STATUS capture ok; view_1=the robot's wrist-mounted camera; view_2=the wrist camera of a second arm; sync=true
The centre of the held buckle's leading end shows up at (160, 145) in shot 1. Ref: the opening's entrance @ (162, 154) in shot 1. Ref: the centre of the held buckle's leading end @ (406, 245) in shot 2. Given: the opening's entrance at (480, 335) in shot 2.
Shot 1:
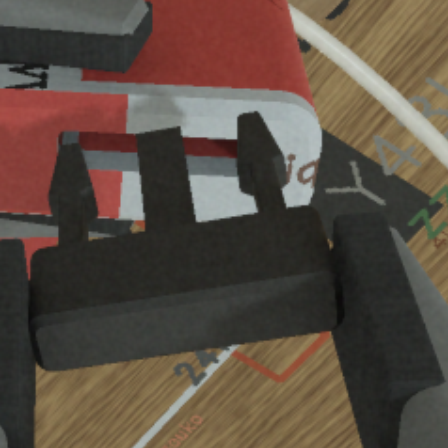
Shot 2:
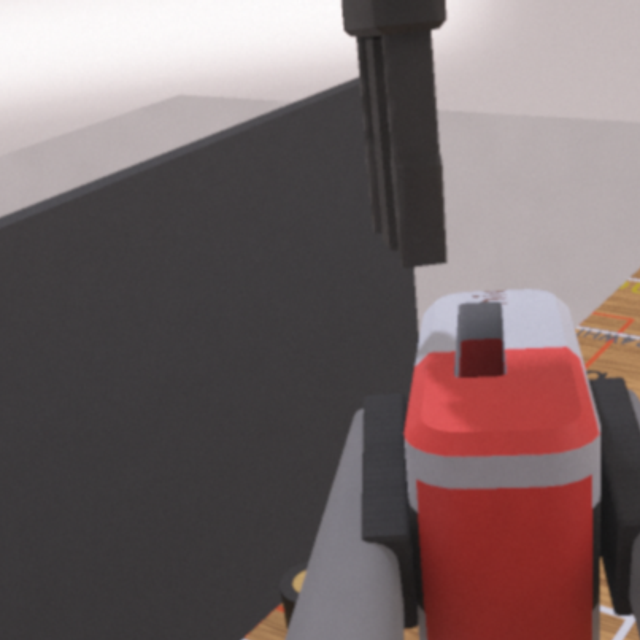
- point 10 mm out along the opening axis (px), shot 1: (164, 186)
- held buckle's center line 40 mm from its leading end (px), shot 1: (182, 303)
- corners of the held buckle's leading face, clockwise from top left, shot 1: (58, 145), (259, 110), (263, 145), (65, 179)
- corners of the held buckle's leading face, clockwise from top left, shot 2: (372, 230), (409, 226), (448, 263), (403, 268)
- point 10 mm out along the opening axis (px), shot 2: (477, 269)
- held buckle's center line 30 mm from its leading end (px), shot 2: (389, 20)
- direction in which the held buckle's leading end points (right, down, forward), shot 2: [0.09, 0.94, 0.33]
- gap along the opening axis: 14 mm
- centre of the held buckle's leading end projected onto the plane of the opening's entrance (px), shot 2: (413, 342)
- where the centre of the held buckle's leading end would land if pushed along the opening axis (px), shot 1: (158, 100)
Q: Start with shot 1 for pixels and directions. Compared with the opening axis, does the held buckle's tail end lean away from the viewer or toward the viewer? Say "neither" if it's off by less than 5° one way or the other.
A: neither
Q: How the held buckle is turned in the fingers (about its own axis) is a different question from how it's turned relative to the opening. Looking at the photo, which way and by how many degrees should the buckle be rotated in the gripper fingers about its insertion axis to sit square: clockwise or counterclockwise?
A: clockwise, 6°
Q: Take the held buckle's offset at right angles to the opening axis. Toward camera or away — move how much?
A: 10 mm away from the camera.
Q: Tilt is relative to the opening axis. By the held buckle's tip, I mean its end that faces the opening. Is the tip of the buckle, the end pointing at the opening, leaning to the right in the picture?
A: No
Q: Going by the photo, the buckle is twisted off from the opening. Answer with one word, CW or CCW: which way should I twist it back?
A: CW
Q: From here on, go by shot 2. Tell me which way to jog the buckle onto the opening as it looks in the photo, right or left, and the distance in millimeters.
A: Right, 10 millimeters
